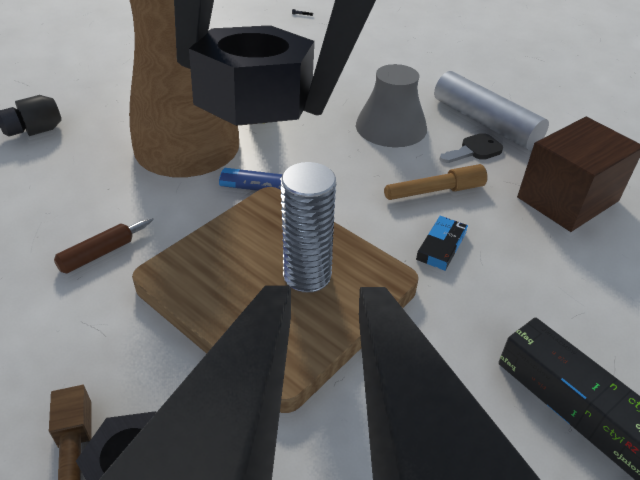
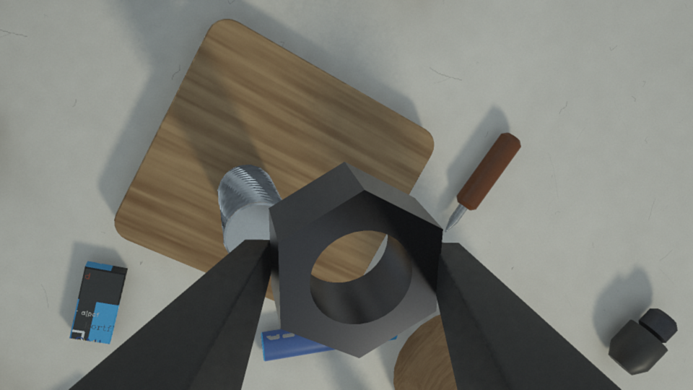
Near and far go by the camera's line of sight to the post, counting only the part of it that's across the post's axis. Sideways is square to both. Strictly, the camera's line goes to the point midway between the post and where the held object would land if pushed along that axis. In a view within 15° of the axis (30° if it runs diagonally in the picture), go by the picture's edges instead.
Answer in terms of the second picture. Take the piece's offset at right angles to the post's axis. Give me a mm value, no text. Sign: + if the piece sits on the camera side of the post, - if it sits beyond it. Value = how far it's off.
3.0

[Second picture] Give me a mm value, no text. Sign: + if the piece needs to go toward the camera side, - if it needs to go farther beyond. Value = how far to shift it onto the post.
-3.0

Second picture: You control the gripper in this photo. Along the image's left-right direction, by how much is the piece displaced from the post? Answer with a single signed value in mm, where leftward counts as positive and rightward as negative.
-21.1 mm

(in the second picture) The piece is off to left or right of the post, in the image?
Right

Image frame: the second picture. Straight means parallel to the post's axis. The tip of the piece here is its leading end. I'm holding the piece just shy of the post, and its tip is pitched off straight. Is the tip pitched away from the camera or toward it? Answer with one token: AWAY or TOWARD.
TOWARD

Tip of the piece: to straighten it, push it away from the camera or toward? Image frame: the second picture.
Away

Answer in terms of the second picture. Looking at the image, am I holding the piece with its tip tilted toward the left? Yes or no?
No

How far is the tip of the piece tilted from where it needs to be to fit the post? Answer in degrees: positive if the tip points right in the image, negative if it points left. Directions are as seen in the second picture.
+3°

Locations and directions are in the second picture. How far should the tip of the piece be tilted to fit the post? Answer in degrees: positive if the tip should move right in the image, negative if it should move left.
-3°
